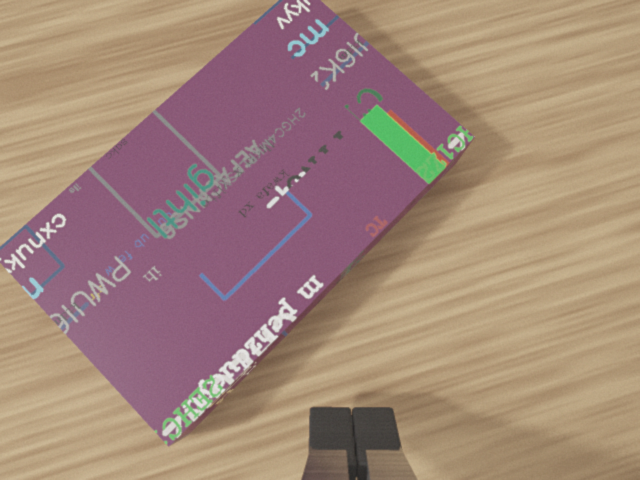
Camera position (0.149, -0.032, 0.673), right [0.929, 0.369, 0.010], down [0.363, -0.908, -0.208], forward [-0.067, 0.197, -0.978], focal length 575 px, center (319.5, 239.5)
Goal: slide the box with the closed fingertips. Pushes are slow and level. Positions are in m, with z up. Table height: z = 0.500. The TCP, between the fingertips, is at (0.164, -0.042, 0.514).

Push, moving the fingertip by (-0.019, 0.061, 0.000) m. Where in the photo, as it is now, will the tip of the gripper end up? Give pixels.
(366, 188)

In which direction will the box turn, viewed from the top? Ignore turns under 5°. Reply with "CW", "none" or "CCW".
CCW
